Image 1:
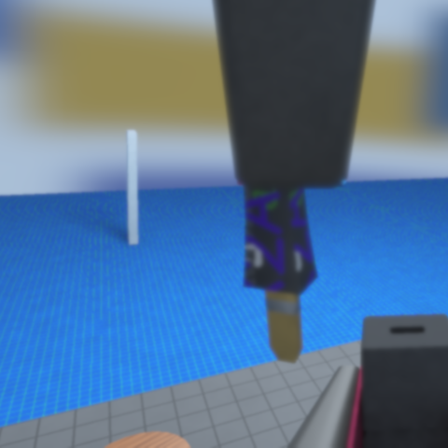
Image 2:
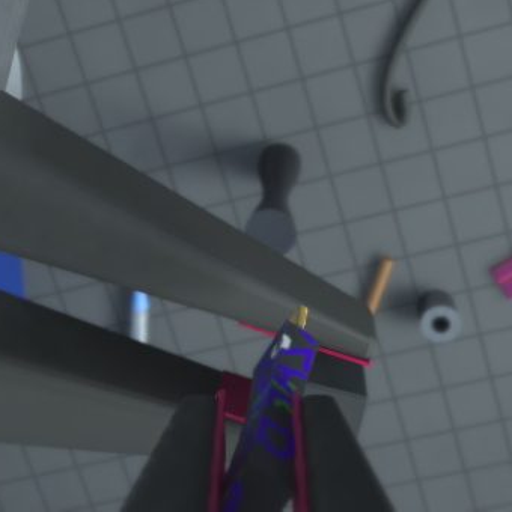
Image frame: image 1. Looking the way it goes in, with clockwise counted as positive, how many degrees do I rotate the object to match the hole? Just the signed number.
-18

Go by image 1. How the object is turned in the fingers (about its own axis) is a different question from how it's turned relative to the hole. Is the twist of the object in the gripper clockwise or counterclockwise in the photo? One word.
clockwise

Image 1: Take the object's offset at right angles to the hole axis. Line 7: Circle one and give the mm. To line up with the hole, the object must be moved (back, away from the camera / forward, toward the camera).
Back, away from the camera, 6.0 mm

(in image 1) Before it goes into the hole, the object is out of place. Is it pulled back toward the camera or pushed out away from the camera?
Pulled back

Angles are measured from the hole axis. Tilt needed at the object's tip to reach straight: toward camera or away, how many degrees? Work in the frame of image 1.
Toward, 6°

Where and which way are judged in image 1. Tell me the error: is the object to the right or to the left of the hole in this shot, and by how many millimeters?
To the left, 16.7 millimeters

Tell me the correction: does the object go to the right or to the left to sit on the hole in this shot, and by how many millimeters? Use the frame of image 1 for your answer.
To the right, 16.7 millimeters
